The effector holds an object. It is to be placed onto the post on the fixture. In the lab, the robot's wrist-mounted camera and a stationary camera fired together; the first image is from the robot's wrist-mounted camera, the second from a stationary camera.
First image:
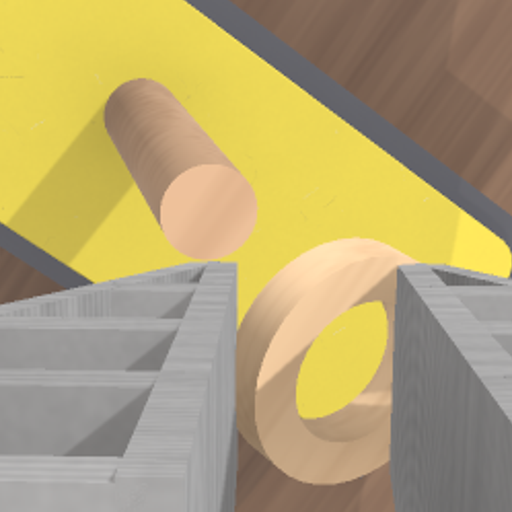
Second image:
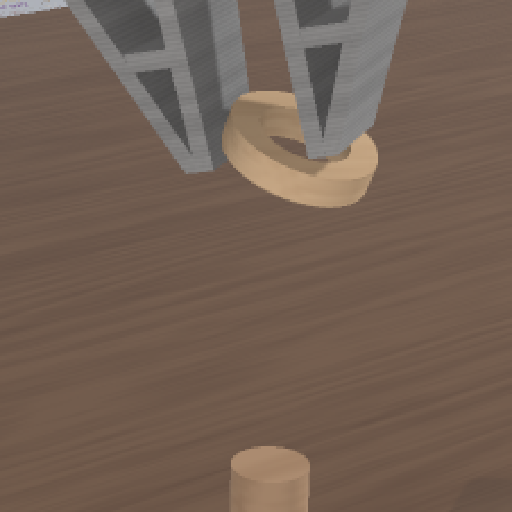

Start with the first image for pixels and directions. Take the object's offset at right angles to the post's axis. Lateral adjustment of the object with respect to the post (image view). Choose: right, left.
Left
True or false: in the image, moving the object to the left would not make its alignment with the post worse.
True
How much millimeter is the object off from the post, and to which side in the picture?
2 mm to the right
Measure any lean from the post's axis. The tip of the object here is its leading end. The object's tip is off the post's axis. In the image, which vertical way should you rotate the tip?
Down
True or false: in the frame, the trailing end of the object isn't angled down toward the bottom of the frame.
False
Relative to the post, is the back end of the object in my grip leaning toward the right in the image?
Yes
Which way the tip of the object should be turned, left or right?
It should be turned to the right.
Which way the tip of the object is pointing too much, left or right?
It points too much to the left.
